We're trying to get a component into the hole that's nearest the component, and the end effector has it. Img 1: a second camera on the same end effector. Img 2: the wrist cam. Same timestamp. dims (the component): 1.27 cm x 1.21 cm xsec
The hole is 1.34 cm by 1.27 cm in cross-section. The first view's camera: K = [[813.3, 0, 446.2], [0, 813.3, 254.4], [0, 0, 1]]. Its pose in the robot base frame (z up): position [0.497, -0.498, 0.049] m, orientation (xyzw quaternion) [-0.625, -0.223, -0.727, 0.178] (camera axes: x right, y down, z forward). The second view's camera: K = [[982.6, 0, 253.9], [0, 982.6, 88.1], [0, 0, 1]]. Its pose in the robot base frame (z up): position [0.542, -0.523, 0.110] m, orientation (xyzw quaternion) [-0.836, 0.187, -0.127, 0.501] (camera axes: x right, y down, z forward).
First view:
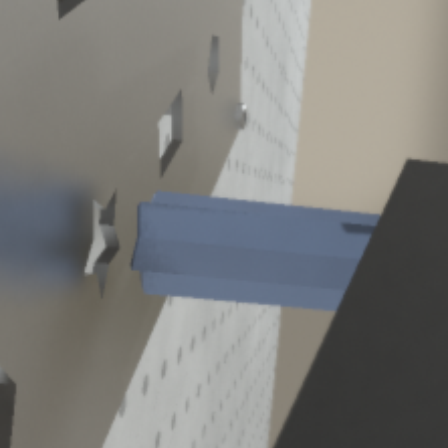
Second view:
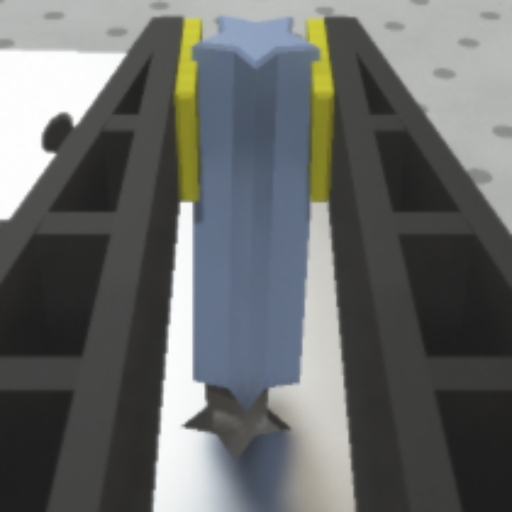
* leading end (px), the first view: (143, 239)
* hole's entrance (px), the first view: (103, 242)
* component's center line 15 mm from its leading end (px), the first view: (271, 252)
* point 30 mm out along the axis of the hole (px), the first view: (365, 268)
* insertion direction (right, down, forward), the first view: [-0.99, -0.10, -0.12]
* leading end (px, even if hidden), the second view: (246, 372)
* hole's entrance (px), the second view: (236, 414)
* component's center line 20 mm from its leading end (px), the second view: (250, 237)
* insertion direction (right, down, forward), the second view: [-0.03, 0.88, 0.47]
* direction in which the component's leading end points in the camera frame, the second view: [-0.03, 0.88, 0.47]
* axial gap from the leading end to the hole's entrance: 3.5 mm
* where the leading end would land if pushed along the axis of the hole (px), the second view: (246, 394)
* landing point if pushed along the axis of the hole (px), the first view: (113, 236)
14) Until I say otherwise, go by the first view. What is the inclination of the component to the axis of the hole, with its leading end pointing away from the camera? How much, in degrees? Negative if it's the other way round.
0
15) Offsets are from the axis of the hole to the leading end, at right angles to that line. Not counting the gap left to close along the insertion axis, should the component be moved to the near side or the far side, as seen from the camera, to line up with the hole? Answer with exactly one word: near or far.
near
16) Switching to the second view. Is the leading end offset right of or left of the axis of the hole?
right
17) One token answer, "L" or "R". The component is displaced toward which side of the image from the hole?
R
